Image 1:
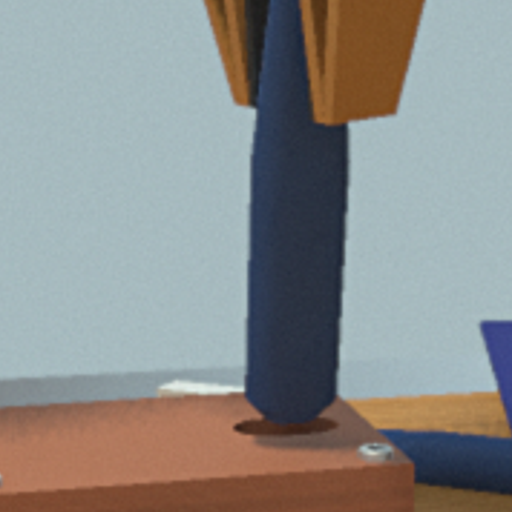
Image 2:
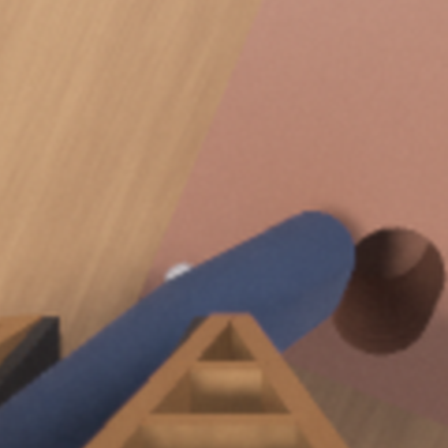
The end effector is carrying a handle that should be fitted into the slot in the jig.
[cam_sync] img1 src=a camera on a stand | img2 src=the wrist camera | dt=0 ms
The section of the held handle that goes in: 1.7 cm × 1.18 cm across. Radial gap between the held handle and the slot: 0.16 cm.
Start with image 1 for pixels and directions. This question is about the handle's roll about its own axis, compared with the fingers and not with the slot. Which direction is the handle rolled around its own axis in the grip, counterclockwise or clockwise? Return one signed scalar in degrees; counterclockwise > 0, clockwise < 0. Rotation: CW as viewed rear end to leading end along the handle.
-24

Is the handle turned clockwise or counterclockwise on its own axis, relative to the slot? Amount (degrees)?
1° counterclockwise

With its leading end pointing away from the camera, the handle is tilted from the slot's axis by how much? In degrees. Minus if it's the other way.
16

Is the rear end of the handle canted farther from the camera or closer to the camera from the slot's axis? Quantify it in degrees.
16° closer

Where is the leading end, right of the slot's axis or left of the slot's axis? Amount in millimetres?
0.9 mm right

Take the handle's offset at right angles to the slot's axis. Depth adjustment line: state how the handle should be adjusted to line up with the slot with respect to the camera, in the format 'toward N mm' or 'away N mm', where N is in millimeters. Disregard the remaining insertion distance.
away 11.7 mm

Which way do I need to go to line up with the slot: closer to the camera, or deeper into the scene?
Deeper into the scene.

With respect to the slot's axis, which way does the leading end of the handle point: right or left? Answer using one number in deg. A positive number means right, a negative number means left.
-3

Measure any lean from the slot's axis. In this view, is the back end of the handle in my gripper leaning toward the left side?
No

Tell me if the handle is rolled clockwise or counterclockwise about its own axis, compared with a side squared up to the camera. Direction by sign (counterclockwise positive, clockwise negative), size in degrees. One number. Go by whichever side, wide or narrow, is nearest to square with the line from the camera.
15
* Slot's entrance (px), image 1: [285, 426]
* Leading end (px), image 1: [290, 413]
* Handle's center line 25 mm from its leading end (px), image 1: [295, 291]
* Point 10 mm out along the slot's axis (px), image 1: [284, 374]
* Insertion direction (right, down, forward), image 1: [0.00, 0.95, 0.33]
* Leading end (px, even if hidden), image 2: [317, 263]
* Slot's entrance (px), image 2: [387, 291]
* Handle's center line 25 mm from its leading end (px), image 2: [256, 301]
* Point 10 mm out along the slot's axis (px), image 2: [387, 315]
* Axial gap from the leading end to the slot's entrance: 5.2 mm
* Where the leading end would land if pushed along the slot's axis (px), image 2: [318, 252]
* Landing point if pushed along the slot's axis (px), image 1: [291, 441]
